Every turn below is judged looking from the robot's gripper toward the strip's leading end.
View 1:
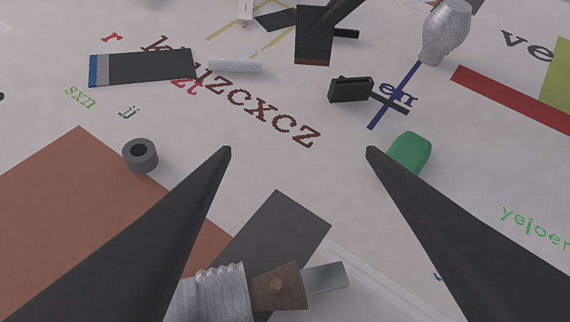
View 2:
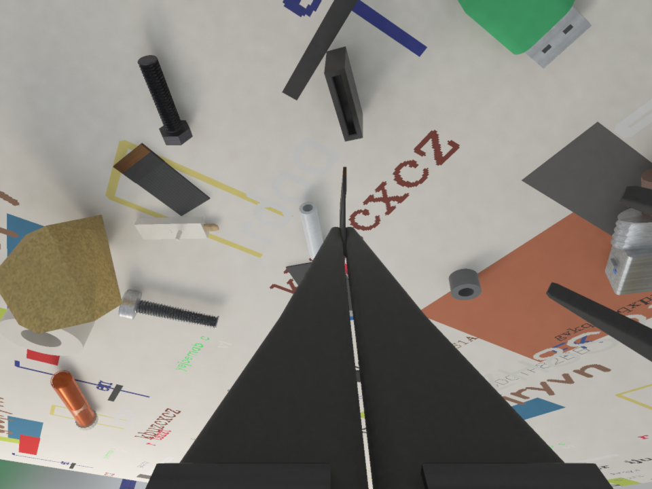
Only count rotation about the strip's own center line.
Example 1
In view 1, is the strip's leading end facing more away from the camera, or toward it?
away
